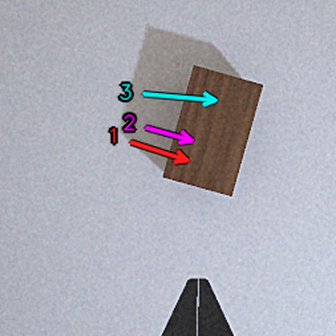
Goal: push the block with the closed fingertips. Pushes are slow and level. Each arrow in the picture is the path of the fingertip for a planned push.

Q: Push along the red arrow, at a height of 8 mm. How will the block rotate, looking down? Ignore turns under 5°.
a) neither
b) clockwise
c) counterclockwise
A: c
